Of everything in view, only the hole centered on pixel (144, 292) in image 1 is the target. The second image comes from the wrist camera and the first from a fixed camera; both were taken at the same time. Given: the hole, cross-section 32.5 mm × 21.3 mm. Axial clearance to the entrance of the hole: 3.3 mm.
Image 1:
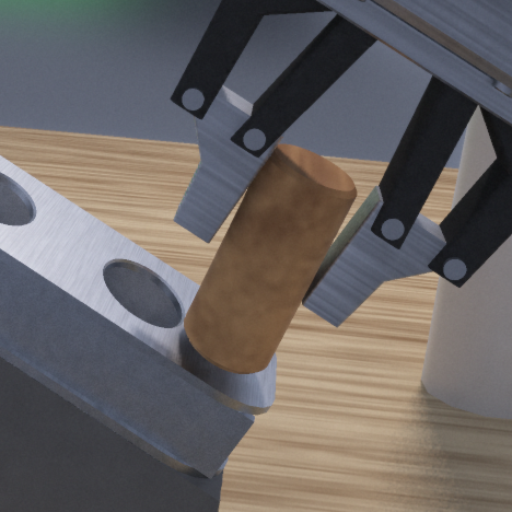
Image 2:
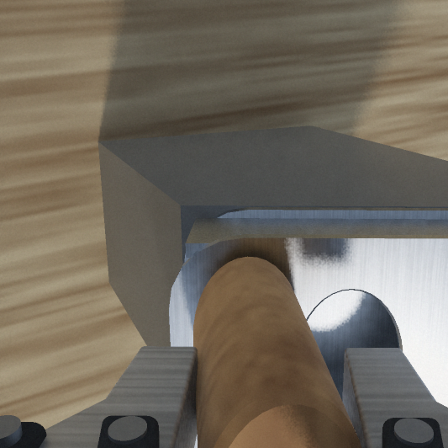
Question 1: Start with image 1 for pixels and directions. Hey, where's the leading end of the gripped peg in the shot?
(224, 343)
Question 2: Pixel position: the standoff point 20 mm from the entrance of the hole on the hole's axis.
(191, 223)
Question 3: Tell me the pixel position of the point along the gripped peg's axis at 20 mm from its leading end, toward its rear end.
(263, 267)
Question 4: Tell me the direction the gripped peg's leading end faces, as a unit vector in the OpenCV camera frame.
[-0.38, 0.87, 0.31]
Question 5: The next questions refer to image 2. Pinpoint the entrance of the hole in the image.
(348, 364)
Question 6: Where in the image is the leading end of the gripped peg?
(247, 331)
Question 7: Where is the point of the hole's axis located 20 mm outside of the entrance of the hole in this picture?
(363, 426)
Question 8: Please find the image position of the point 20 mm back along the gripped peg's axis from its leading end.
(260, 390)
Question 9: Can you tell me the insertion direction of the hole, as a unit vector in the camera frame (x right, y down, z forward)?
[0.01, -0.28, 0.96]
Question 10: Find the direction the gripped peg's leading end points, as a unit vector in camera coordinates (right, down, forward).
[-0.14, -0.28, 0.95]
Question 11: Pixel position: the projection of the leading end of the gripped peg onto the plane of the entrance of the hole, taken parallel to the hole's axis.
(247, 323)
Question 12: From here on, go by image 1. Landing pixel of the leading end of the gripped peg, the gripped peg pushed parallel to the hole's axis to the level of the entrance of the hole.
(216, 354)
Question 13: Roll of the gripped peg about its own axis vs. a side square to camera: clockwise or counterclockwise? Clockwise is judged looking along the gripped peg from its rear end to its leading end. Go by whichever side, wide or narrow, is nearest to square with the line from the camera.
counterclockwise
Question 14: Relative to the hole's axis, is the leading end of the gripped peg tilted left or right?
right
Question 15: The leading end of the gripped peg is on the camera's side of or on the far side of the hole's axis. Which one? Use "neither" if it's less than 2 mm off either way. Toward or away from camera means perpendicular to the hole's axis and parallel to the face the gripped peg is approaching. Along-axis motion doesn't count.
camera's side
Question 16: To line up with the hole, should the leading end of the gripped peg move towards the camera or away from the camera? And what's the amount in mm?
7 mm away
